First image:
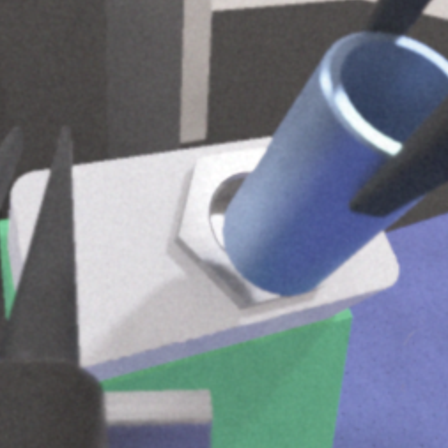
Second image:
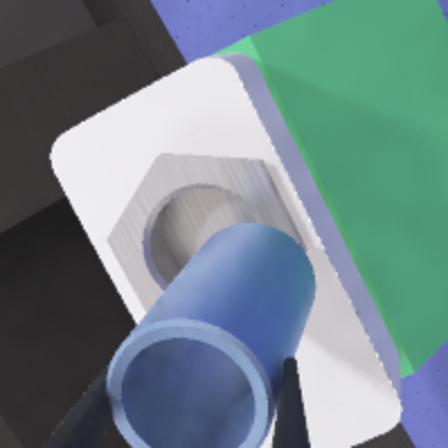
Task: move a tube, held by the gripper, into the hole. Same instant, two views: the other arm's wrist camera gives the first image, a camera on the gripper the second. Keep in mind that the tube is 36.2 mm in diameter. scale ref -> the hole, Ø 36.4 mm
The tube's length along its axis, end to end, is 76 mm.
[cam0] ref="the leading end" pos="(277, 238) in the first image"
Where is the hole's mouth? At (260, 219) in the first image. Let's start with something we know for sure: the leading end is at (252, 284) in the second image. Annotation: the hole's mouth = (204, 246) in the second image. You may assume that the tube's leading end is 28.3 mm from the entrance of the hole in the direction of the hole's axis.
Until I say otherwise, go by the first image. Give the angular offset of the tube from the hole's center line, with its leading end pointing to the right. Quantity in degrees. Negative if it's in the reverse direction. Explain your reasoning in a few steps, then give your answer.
Leading end at (277, 238)
50 mm back along its center line: (349, 156)
If it were straight, that would be at (357, 167)
The difference has a component of 6.5 px to the left
At about 3.75 px/mm, that's 6.5 / 3.75 = 1.7 mm
Its tail end leans asin(1.7 / 50) = 2° that way, so its leading end points to the right
=> 2
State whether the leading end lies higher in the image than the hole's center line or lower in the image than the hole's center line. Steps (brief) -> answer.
Leading end at (277, 238), hole at (260, 219)
Gap along the axis ≈ 28.3 mm
Pushed straight in, it lands at (246, 267)
Its miss has a component of 49.4 px toward the bottom of the picture
Scale that way ≈ 2.69 px/mm
Offset = 49.4 / 2.69 = 18.4 mm
=> Lower
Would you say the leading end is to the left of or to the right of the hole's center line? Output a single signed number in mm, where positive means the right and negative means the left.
-7.0
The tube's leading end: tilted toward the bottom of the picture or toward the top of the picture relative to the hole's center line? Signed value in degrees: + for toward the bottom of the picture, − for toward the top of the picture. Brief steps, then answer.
Leading end at (277, 238)
50 mm back along its center line: (349, 156)
If it were straight, that would be at (357, 167)
The difference has a component of 10.5 px toward the top of the picture
At about 3.69 px/mm, that's 10.5 / 3.69 = 2.8 mm
Its tail end leans asin(2.8 / 50) = 3° that way, so its leading end points toward the bottom of the picture
=> 3
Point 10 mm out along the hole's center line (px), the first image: (271, 208)
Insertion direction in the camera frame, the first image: [-0.24, 0.52, 0.82]
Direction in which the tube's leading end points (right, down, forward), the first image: [-0.21, 0.57, 0.79]
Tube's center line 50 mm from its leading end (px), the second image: (214, 352)
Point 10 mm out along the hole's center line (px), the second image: (198, 254)
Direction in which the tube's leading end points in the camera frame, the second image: [0.04, -0.37, 0.93]
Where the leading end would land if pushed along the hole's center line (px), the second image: (264, 259)
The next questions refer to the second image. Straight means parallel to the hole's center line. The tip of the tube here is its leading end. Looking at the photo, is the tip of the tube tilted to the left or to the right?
To the right.
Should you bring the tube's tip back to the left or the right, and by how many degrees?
The left, 3°
